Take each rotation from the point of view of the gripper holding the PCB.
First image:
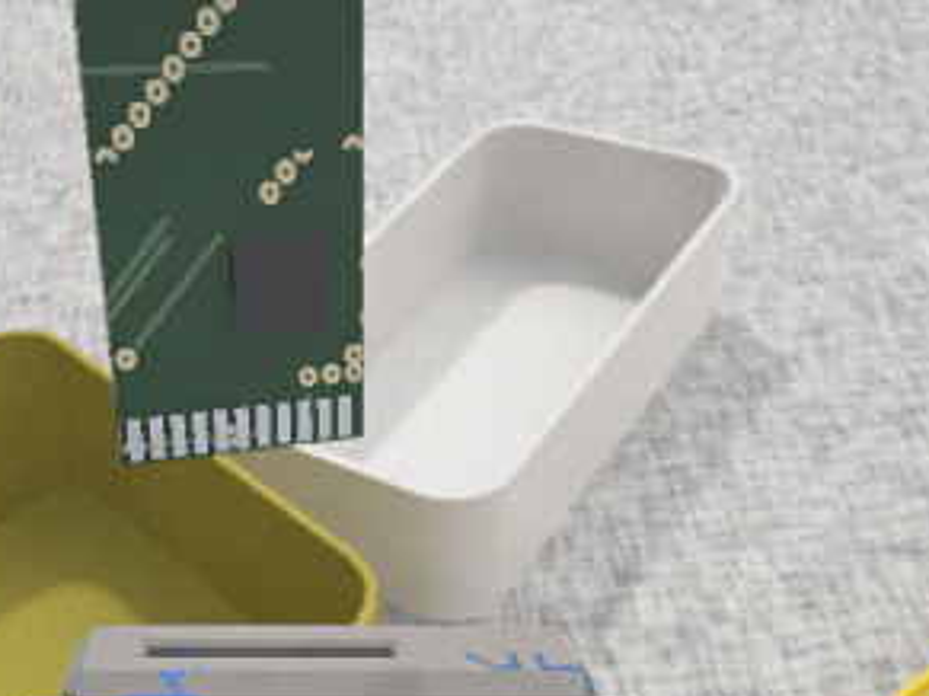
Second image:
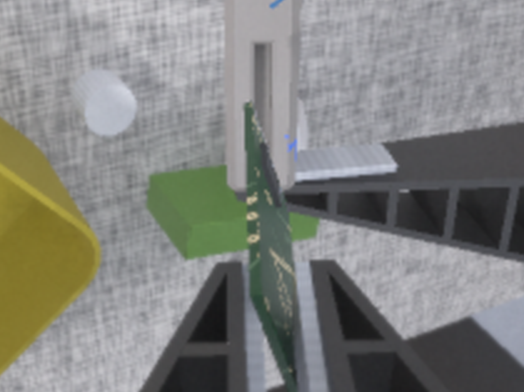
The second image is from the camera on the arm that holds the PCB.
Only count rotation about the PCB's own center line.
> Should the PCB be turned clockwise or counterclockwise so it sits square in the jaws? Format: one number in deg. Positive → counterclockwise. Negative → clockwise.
-17.7
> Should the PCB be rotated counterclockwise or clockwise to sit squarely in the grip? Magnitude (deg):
17.7° clockwise
